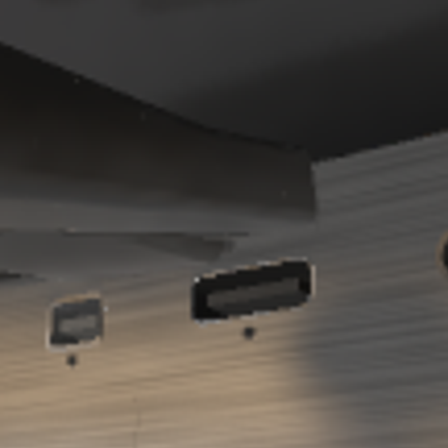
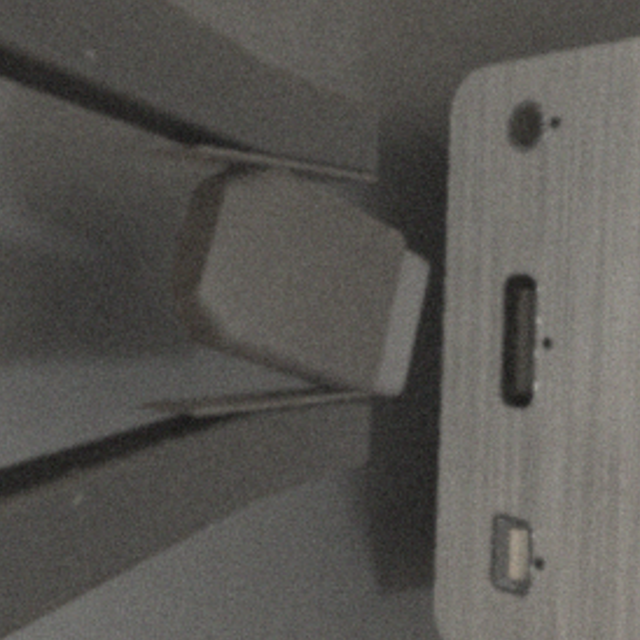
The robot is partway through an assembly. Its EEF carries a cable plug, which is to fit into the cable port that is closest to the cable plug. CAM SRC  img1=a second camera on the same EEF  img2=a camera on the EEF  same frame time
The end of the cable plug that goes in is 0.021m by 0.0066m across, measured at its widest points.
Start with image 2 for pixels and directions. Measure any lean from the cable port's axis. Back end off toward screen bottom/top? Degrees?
Toward screen top, 15°

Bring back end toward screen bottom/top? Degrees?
Toward screen bottom, 15°

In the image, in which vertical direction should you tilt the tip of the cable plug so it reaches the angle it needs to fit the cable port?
Up

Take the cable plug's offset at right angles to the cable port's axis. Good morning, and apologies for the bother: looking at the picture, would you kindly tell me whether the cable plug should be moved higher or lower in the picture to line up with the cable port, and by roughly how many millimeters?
Lower, by 2 mm

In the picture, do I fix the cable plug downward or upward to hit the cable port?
Fix it downward in the picture.

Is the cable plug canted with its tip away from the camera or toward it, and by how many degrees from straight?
Tip away from the camera, 13°
